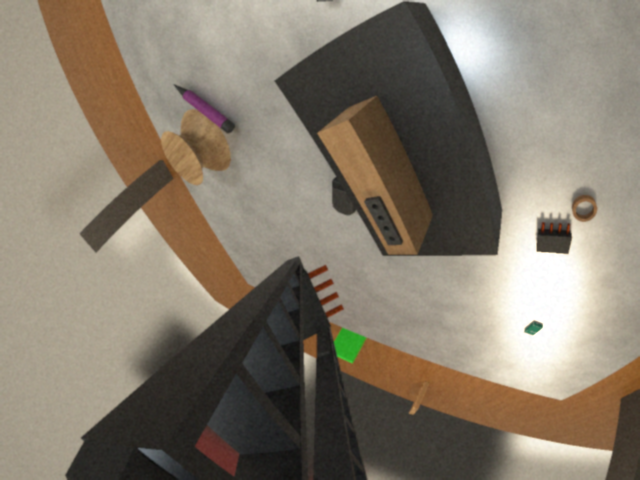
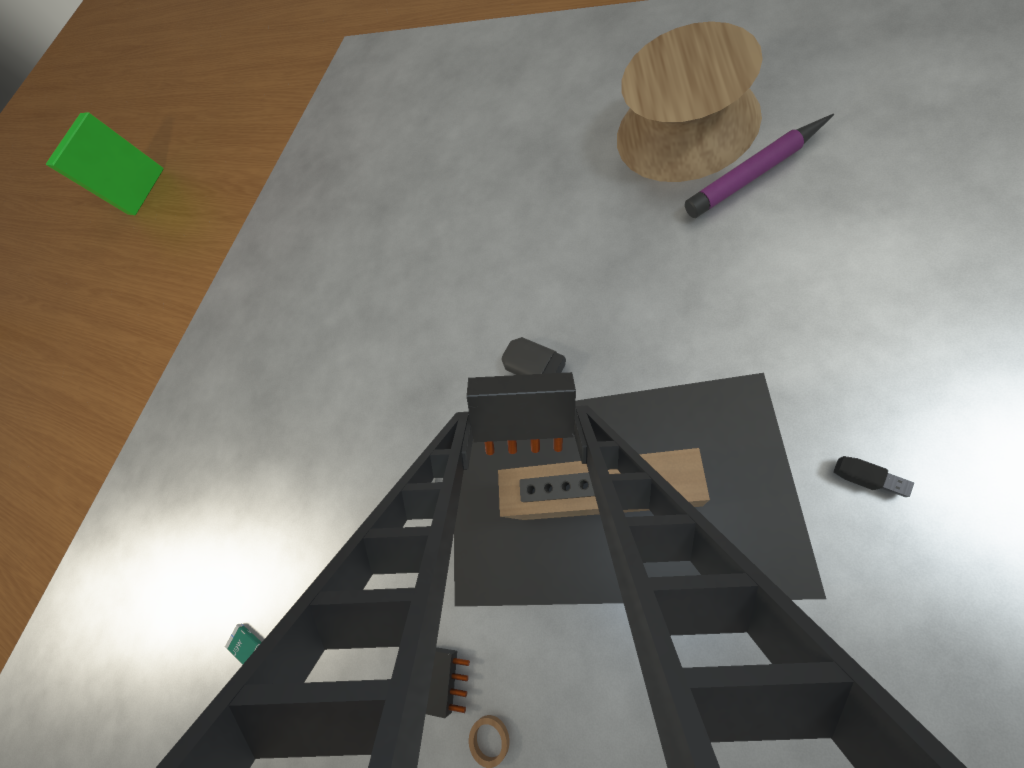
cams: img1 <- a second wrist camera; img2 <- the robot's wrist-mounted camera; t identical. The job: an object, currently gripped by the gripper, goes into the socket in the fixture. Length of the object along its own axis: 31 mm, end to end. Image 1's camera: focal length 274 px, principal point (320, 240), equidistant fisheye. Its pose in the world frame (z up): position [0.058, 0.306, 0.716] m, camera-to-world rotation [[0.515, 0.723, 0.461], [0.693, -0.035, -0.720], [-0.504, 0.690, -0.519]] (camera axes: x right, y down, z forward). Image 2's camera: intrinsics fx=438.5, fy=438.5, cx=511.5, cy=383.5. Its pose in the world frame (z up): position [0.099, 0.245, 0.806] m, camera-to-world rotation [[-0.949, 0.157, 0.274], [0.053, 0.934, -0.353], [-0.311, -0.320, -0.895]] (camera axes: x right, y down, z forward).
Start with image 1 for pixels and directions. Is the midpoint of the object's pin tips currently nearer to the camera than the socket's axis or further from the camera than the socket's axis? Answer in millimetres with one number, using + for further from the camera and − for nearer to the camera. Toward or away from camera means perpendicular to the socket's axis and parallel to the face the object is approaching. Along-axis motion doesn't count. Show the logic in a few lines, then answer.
Image 1: leading end at (335, 287), socket at (383, 223)
Image 2: leading end at (524, 450), socket at (556, 487)
Let g be the gap along the axis, d the offset away from image 1's camera, and s the offset to the right in image 1
s ≈ -4.9 mm
In image 1 it looks 39.1 mm out along the axis: 0.75 g + 0.66 d + 0.01 s = 39.1
In image 2 it looks 15.7 mm out along the axis: 0.24 g + 0.93 d + 0.27 s = 15.7
Solving: g = 46.7 mm, d = 6.3 mm
=> +6.3
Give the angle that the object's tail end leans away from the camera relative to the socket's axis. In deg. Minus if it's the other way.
+13
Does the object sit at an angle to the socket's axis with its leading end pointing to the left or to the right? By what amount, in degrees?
31 degrees right
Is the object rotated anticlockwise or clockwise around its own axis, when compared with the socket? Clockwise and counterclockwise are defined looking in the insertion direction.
Anticlockwise
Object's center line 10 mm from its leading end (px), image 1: (317, 296)
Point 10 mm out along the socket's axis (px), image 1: (377, 235)
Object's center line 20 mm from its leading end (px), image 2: (521, 409)
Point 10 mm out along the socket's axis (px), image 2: (551, 484)
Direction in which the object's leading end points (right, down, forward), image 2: [0.05, 0.76, 0.65]
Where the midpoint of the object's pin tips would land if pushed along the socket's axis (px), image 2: (553, 469)
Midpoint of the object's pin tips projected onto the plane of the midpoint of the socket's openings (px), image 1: (373, 225)
